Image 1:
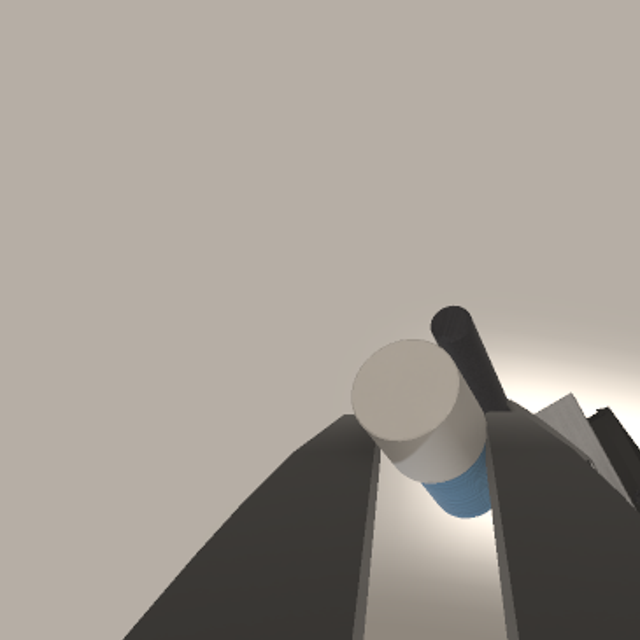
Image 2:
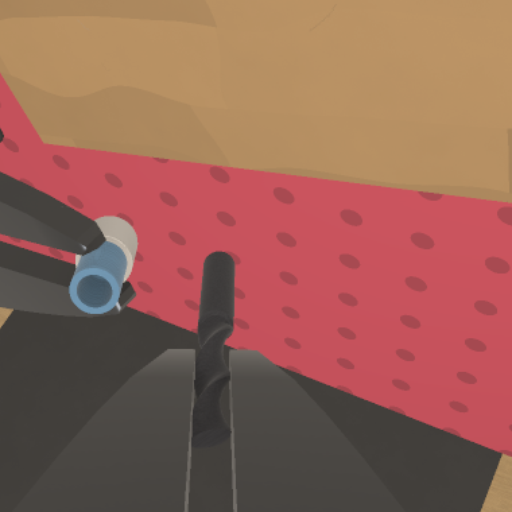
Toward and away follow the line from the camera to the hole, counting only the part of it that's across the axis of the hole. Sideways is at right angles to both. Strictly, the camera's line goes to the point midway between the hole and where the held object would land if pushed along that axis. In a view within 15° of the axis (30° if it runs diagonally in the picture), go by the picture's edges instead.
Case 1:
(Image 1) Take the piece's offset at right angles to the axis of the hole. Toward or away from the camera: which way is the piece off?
Away from the camera
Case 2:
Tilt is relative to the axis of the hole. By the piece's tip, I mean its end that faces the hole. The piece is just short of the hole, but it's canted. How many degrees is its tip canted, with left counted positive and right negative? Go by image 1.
-2°
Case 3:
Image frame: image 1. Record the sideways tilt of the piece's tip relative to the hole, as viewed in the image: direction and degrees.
Right, 2°
